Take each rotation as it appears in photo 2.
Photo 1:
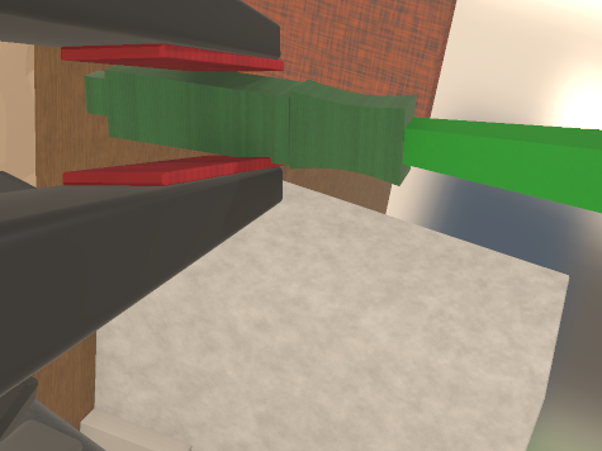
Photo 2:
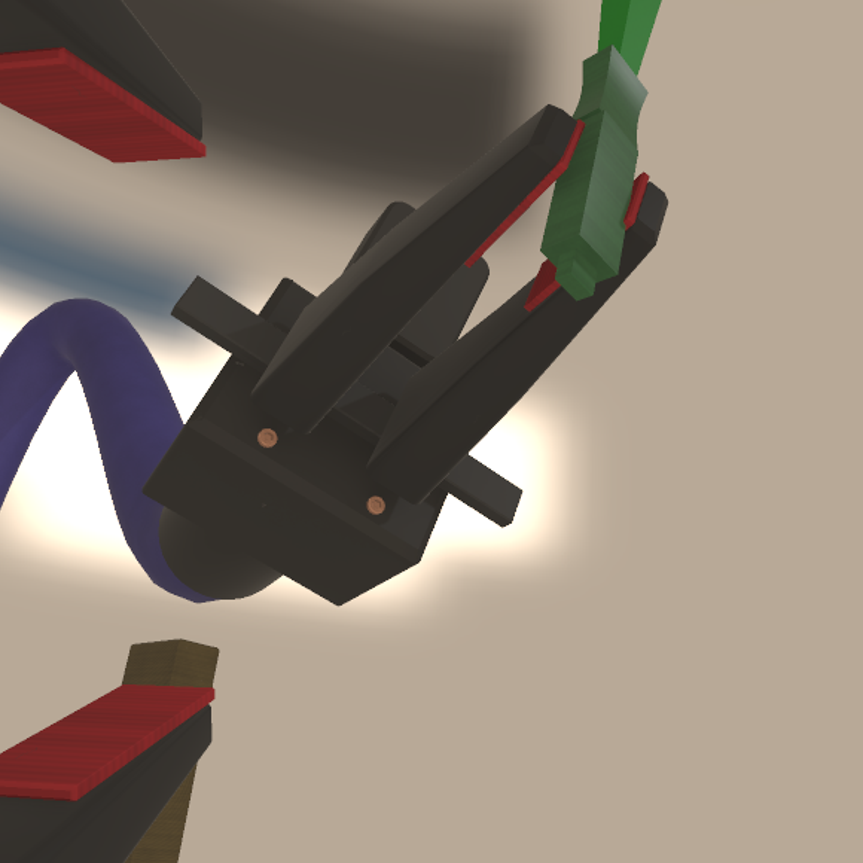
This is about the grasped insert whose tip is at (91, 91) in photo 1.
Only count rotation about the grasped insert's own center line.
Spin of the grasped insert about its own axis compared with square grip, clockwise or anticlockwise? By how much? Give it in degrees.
18° clockwise
